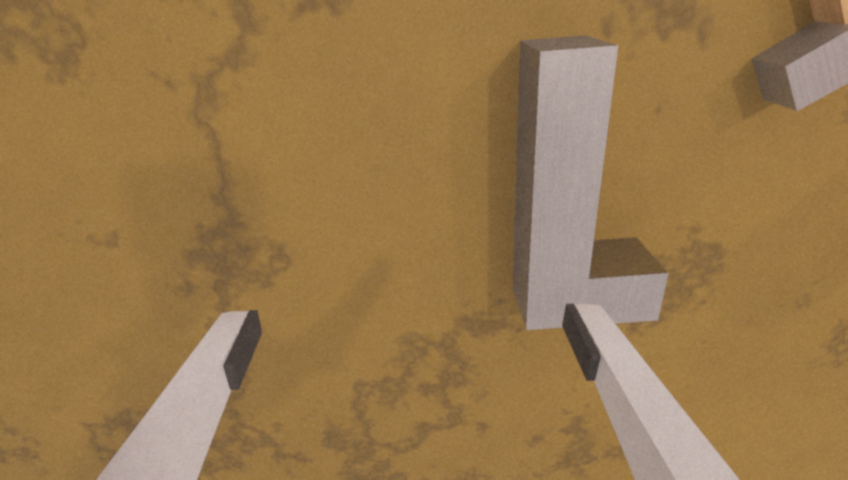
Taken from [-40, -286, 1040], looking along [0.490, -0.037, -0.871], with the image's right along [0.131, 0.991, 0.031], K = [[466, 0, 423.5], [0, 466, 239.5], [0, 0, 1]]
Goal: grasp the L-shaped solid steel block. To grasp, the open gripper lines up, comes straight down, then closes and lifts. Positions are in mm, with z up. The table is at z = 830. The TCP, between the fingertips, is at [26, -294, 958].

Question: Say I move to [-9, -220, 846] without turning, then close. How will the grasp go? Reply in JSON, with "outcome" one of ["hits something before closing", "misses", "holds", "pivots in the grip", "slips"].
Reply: {"outcome": "pivots in the grip"}
